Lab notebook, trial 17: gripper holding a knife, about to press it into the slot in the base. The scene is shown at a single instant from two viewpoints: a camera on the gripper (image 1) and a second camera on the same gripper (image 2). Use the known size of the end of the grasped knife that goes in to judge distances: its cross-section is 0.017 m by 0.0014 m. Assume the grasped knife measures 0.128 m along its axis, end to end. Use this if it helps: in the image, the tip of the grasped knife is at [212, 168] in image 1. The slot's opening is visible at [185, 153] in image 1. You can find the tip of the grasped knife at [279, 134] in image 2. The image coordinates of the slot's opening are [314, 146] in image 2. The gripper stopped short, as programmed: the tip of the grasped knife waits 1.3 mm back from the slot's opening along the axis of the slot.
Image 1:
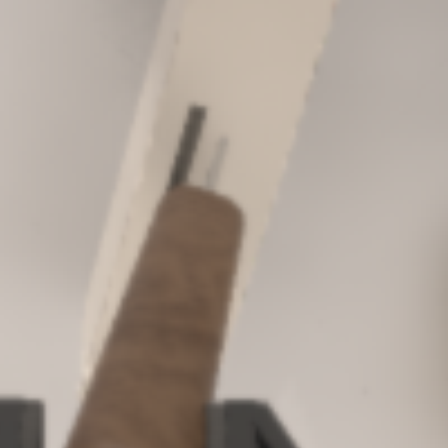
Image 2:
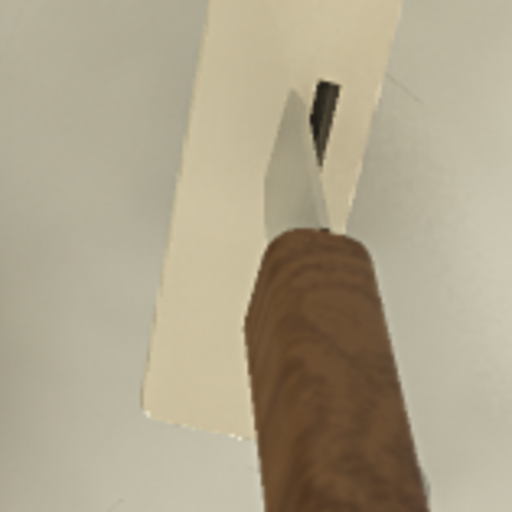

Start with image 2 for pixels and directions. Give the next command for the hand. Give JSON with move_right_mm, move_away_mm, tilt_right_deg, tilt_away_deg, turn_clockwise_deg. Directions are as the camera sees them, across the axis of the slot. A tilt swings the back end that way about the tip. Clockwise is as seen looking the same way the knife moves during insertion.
{"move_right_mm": 5.1, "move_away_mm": 1.6, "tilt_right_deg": -8, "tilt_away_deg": -2, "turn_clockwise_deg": -3}
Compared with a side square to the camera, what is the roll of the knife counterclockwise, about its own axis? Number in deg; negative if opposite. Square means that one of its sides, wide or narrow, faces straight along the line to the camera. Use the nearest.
-24
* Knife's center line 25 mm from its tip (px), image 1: [201, 210]
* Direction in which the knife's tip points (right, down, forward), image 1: [0.17, -0.47, 0.87]
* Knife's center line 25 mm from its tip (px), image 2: [295, 225]
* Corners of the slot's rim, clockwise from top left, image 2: [318, 79], [341, 84], [311, 209], [290, 204]
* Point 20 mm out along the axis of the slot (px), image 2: [309, 211]
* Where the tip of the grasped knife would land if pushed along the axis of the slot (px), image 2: [280, 130]
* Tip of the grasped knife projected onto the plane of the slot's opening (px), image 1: [212, 166]
